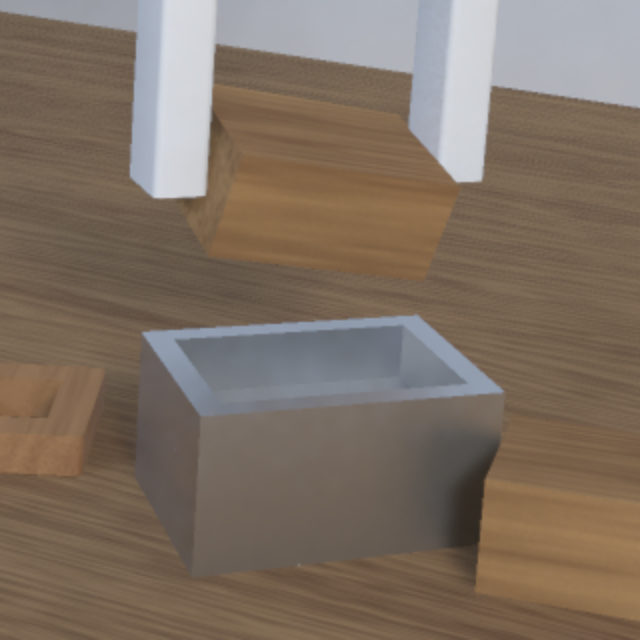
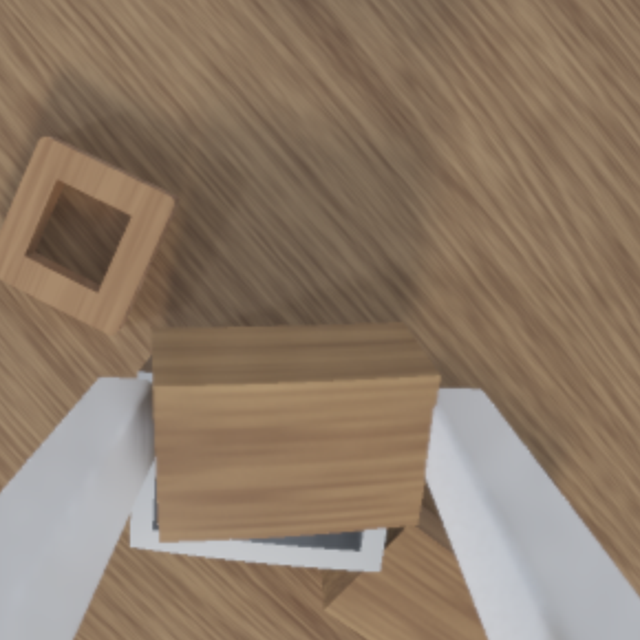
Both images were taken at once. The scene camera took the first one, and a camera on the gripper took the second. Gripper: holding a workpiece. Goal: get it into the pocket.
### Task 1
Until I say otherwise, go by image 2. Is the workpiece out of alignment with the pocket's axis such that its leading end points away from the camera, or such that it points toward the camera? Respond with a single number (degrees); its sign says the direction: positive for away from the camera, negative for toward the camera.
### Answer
-13
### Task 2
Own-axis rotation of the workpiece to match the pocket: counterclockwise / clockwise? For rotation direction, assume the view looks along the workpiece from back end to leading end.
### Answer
Clockwise
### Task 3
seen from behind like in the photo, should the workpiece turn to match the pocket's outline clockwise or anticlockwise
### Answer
clockwise
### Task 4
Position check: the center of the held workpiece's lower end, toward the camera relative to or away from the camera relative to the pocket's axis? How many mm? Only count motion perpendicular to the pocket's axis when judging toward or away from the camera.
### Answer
23 mm toward
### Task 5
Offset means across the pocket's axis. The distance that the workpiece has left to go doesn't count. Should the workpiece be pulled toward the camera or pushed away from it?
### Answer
pushed
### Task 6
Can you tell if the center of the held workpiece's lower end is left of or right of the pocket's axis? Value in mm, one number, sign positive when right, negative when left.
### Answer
1
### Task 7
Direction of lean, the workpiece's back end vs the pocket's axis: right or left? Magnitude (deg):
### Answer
11 deg right
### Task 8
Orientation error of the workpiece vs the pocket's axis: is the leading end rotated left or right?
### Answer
Left
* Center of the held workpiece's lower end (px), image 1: (291, 228)
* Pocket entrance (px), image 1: (318, 361)
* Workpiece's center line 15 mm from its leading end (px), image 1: (316, 159)
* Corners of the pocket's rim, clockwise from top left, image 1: (173, 339), (403, 325), (468, 384), (221, 403)
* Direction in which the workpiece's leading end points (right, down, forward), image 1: [-0.33, 0.89, 0.32]
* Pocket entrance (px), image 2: (262, 478)
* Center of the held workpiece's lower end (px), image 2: (276, 401)
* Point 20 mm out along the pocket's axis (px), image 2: (258, 517)
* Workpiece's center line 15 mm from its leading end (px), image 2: (290, 445)
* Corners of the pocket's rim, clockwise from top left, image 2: (159, 397), (379, 419), (360, 551), (152, 530)
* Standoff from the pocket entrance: 18 mm
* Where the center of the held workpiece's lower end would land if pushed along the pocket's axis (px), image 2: (278, 375)
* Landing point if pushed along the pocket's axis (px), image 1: (285, 318)
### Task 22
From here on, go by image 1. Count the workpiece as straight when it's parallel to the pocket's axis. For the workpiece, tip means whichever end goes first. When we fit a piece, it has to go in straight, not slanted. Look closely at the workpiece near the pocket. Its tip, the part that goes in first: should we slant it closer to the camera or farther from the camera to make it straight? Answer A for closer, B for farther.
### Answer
A
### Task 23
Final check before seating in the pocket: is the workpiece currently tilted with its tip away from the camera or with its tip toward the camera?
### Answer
It is tilted with its tip 8° away from the camera.
